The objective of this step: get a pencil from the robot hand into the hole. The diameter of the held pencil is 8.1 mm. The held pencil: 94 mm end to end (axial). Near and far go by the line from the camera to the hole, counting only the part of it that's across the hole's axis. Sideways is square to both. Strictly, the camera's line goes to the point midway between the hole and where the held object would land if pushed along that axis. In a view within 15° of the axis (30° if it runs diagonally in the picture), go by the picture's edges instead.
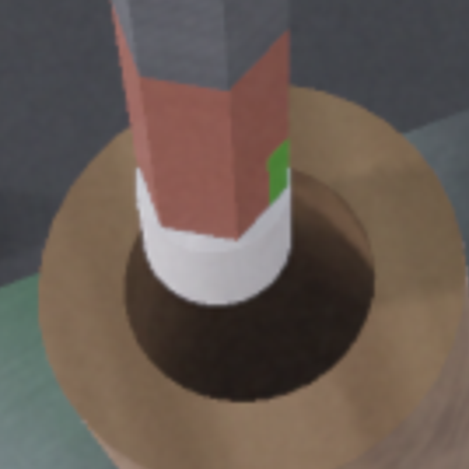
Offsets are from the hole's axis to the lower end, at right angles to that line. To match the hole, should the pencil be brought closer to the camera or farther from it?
Closer
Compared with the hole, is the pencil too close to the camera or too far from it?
Too far
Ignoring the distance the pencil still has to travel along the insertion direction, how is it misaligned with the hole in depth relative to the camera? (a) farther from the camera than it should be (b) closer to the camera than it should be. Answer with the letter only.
a
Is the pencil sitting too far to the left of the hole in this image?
Yes
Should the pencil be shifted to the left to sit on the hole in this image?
No
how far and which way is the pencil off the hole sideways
0.7 mm left
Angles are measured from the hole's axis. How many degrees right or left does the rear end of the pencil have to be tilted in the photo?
7.2° left.
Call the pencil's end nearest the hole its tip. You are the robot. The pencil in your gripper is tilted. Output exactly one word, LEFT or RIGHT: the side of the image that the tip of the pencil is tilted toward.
LEFT
